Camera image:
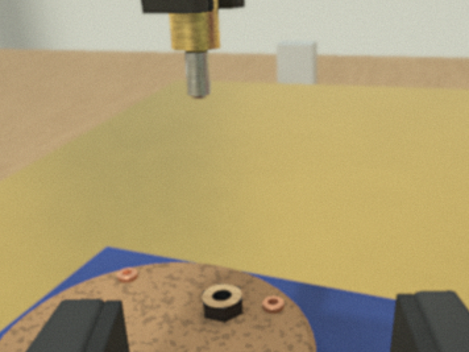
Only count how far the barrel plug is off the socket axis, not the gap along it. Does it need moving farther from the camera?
Yes.

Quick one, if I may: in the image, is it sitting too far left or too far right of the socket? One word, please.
left

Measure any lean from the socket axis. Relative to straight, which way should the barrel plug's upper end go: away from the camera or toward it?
Its upper end should go toward the camera.

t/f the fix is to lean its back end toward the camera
true
